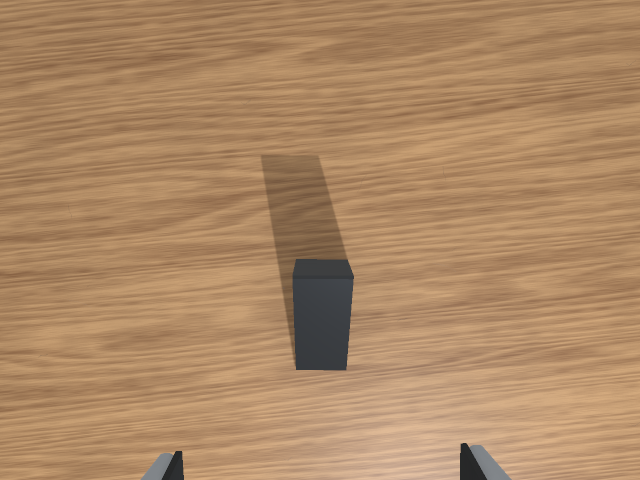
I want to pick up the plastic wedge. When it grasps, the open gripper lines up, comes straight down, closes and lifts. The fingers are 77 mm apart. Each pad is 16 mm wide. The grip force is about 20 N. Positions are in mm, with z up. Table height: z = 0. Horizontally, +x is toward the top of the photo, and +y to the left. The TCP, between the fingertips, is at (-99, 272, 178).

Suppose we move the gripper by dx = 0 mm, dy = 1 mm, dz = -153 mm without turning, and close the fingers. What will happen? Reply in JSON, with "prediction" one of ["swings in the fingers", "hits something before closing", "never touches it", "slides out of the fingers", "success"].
{"prediction": "success"}

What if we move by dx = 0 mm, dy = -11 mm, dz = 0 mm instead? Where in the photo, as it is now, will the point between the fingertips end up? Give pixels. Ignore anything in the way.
(363, 473)

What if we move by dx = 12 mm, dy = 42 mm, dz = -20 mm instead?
(188, 399)

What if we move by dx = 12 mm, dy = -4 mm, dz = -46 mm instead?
(331, 367)

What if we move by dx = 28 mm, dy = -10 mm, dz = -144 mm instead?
(335, 271)

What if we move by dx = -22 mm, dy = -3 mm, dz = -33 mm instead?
(330, 473)

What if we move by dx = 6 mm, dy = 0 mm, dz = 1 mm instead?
(322, 455)

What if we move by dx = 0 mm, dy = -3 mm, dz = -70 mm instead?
(326, 371)
